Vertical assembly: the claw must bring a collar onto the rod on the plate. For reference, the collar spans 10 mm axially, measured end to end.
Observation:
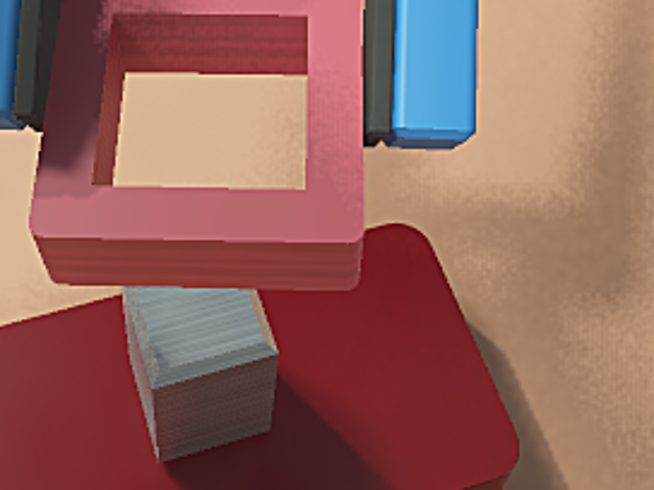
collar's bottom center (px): [210, 153]
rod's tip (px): [197, 308]
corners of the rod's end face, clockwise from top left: [132, 276], [233, 249], [264, 341], [159, 371]
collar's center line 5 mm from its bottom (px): [207, 125]
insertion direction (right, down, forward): [-0.03, 0.60, 0.80]
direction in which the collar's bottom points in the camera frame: [0.03, 0.54, 0.84]
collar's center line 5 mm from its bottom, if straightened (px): [211, 122]
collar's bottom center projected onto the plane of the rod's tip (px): [209, 345]

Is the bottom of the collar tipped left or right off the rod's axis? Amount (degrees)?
right, 4°

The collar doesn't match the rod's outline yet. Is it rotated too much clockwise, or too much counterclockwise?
It's rotated too much clockwise.

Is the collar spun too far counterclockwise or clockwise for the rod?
Clockwise

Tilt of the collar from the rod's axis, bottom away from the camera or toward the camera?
away

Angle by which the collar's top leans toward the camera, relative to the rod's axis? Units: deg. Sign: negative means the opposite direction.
4

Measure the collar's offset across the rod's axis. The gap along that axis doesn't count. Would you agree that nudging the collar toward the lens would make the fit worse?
Yes
